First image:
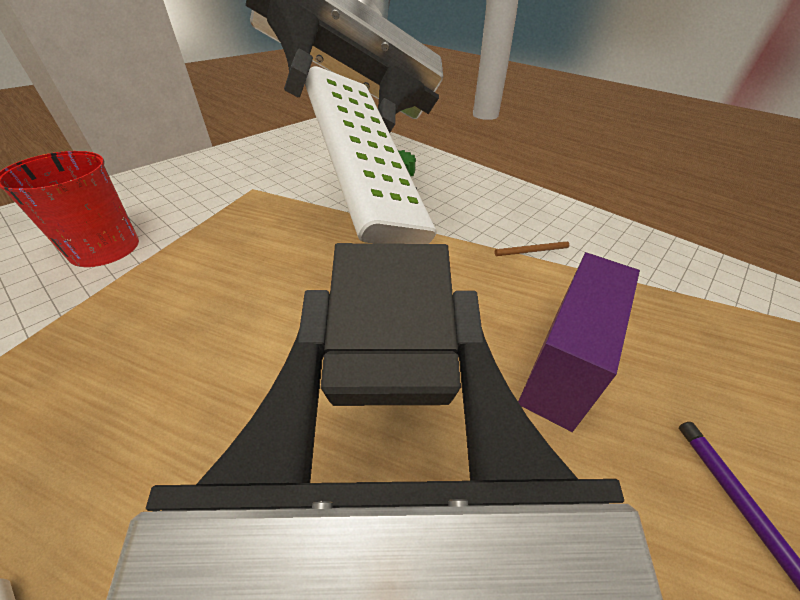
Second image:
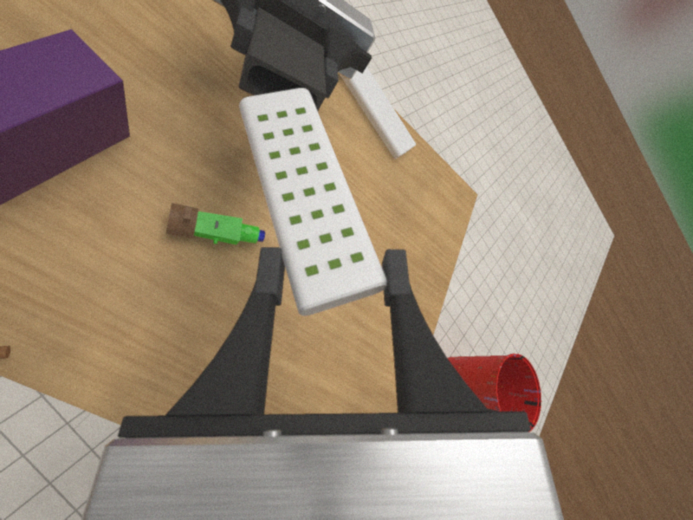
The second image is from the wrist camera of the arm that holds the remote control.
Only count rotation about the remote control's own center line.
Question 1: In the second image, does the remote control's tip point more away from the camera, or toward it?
Away
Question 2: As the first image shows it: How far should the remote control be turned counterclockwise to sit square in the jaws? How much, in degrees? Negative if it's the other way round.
-2
